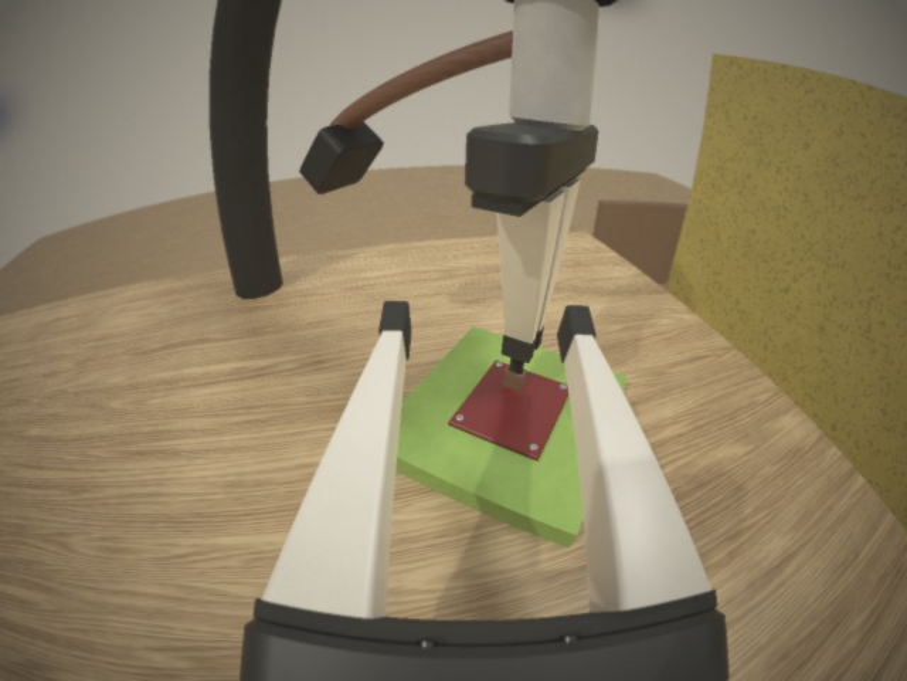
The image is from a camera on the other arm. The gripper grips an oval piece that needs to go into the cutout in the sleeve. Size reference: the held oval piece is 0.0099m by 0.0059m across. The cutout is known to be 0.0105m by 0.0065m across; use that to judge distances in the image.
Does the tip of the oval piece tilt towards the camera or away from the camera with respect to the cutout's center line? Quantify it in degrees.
Hard to tell from this view: somewhere between 18° towards and 12° away. A closer look or another angle would help.
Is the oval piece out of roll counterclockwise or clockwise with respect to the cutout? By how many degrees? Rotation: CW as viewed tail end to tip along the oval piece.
Hard to tell from this view: probably between 15° clockwise and 21° counterclockwise. I'd look again from closer, or from another side.
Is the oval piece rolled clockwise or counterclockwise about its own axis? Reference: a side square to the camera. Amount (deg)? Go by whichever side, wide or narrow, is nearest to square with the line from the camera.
Can't tell exactly from this view: somewhere between 41° clockwise and 5° clockwise. I'd look again from closer, or from another side.
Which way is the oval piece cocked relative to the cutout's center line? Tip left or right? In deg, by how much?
Can't tell exactly from this view: somewhere between 12° left and 18° right. A closer look or another angle would help.
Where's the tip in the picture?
(516, 368)
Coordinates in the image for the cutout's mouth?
(515, 370)
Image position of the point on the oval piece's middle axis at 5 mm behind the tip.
(517, 362)
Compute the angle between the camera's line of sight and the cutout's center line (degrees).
51°
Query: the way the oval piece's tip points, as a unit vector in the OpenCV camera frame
[-0.02, 0.83, 0.56]
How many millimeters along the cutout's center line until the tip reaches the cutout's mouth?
2.2 mm
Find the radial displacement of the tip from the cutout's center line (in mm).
0.1 mm
